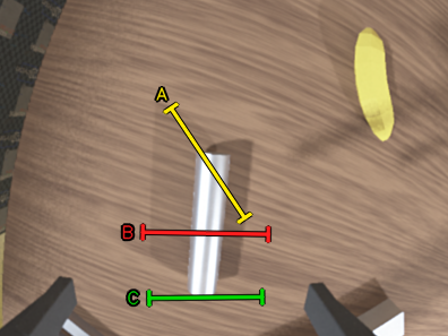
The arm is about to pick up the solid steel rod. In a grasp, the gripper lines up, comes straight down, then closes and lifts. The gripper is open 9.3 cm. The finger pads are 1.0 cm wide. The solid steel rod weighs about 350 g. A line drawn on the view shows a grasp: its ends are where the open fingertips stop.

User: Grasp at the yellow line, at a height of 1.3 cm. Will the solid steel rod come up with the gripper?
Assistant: No.
